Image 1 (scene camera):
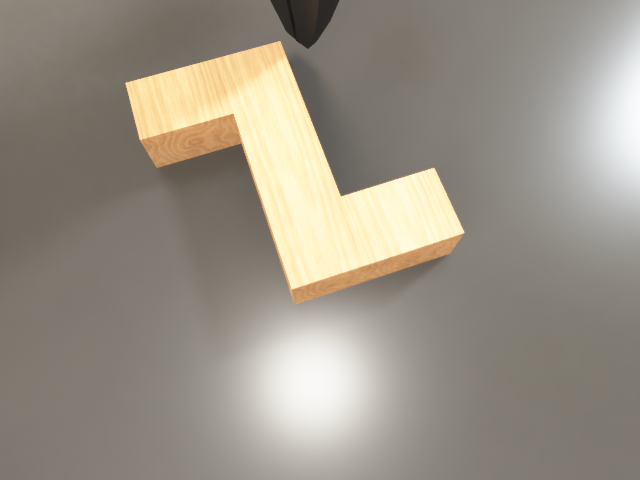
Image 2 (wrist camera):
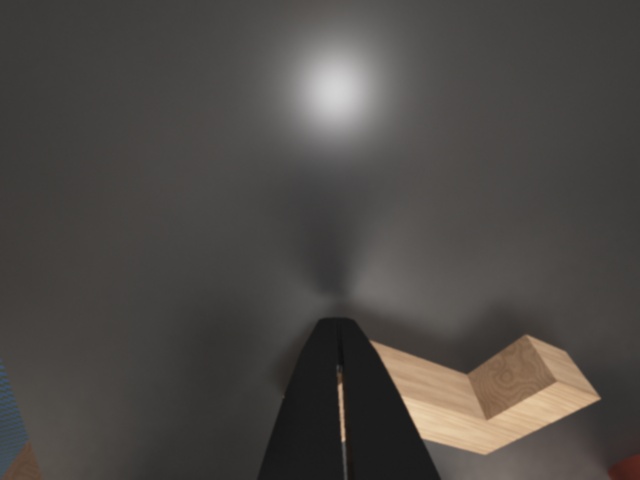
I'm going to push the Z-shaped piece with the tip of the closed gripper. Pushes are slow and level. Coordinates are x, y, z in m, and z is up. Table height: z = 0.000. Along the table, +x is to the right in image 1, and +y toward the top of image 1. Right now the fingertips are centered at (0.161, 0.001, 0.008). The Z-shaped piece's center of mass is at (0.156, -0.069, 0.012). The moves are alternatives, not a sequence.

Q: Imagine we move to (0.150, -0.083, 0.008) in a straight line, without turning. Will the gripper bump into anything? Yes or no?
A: Yes

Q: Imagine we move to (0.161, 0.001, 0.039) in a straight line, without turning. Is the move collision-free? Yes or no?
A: Yes

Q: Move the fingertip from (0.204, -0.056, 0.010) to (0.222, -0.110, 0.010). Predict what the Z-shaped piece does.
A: It slides, and turns clockwise by about 20° (seen from above).

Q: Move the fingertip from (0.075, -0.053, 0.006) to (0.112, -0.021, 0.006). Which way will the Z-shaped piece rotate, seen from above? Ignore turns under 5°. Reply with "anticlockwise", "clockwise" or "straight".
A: clockwise

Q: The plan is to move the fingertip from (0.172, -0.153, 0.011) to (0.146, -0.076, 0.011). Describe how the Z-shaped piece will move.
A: It slides, and turns clockwise by about 20° (seen from above).

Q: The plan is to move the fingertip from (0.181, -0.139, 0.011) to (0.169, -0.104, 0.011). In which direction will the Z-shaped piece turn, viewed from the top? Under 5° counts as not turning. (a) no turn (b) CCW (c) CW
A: a

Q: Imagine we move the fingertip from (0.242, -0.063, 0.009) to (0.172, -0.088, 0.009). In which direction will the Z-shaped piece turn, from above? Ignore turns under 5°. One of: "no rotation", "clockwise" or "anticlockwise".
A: clockwise

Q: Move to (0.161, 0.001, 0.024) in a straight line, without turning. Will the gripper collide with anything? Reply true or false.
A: false
